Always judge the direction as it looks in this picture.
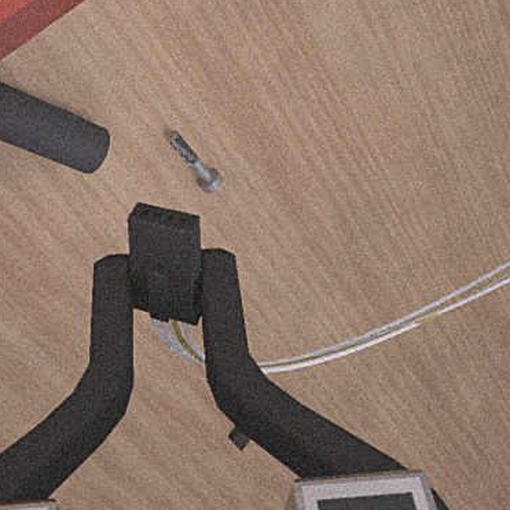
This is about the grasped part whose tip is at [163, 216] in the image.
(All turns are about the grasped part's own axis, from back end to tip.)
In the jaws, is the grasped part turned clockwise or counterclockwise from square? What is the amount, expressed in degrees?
clockwise, 23°
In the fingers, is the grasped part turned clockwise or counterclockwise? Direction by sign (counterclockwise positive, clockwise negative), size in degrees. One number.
-23
